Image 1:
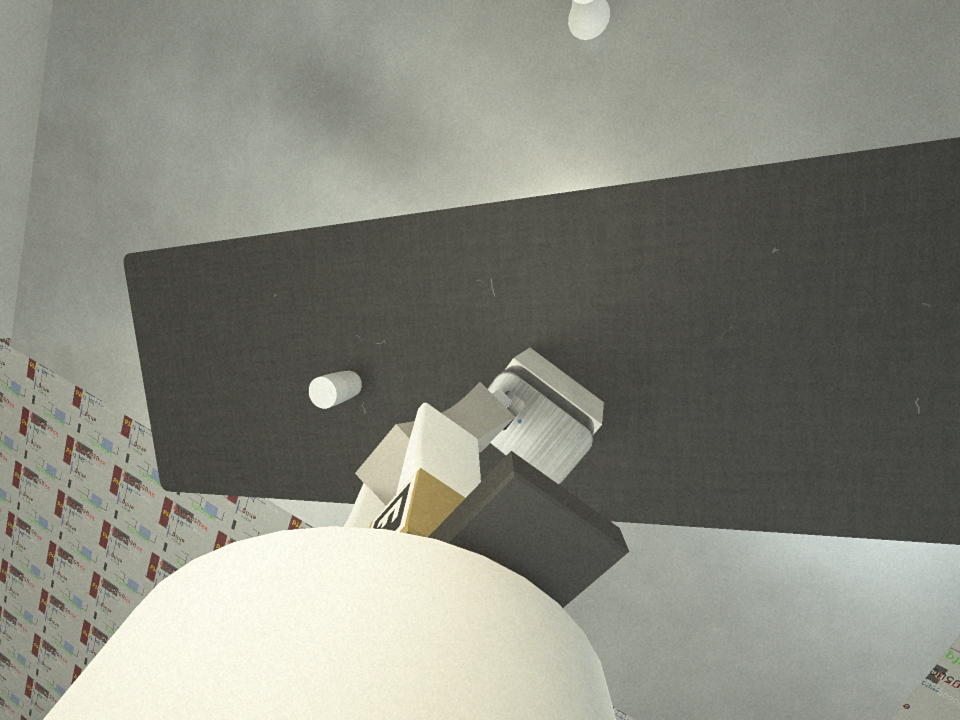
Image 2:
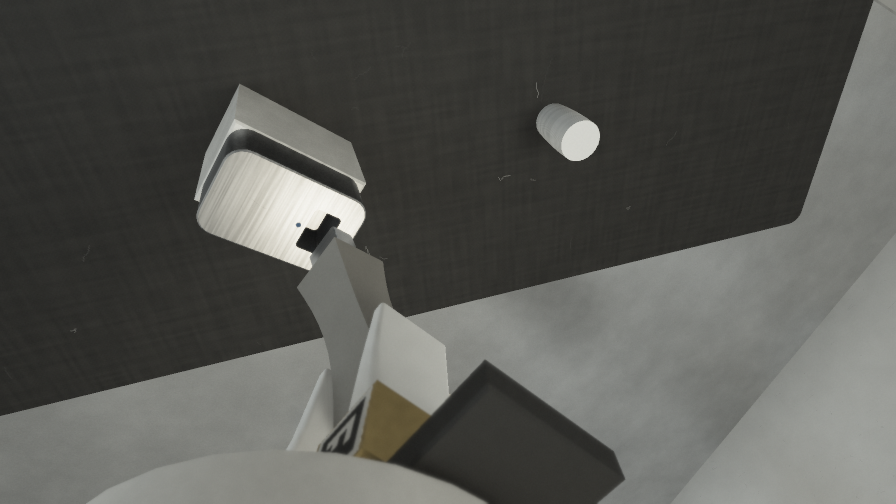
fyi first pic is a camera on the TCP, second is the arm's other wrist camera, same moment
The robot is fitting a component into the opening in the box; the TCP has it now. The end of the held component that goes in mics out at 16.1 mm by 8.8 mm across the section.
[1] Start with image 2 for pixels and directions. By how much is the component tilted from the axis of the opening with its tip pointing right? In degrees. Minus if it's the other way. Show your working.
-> Tip at (330, 245)
50 mm back along its center line: (359, 324)
If it were straight, that would be at (346, 328)
The difference has a component of 14.0 px right
At about 3.27 px/mm, that's 14.0 / 3.27 = 4.3 mm
Its rear end leans asin(4.3 / 50) = 5° that way, so its tip points left
Answer: -5
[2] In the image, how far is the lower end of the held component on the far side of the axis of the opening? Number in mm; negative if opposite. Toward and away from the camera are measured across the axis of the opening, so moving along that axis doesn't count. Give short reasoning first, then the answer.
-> Image 2: tip at (330, 245), opening at (318, 232)
Image 1: tip at (496, 406), opening at (506, 410)
Let g be the gap along the axis, d the offset away from image 2's camera, and s the offset to the right in image 2
s ≈ 3.5 mm
In image 2 it looks 5.6 mm out along the axis: 0.5 g + 0.87 d - 0.01 s = 5.6
In image 1 it looks 1.6 mm out along the axis: 0.33 g - 0.7 d + 0.63 s = 1.6
Solving: g = 5.4 mm, d = 3.4 mm
Answer: +3.4
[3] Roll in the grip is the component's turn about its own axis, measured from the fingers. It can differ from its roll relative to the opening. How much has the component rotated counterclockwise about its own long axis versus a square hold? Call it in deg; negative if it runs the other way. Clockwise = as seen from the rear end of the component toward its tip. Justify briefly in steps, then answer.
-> Across its tip, its midline runs from (318, 260) to (341, 230)
Square in the fingers, that would run from (319, 261) to (341, 230)
So it's rolled about 1° clockwise
Answer: -1
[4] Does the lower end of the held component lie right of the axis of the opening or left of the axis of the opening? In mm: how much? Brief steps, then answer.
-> Tip at (330, 245), opening at (318, 232)
Gap along the axis ≈ 5.3 mm
Pushed straight in, it lands at (328, 239)
Its miss has a component of 9.2 px right
Scale that way ≈ 2.61 px/mm
Offset = 9.2 / 2.61 = 3.5 mm
Answer: Right, 3.5 mm
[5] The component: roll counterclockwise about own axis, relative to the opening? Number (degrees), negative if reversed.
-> -6
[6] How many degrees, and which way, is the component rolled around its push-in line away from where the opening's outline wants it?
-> 6° clockwise.
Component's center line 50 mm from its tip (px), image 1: (452, 437)
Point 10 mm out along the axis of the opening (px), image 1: (501, 416)
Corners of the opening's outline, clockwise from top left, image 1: (507, 389), (526, 403), (504, 431), (486, 417)
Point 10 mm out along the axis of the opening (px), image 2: (320, 246)
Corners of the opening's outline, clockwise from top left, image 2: (316, 208), (342, 219), (320, 256), (294, 246)
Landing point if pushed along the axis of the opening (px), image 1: (498, 403)
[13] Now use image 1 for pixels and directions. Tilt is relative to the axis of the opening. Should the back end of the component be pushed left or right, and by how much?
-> Right, 5°
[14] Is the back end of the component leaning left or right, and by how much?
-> Left, 5°
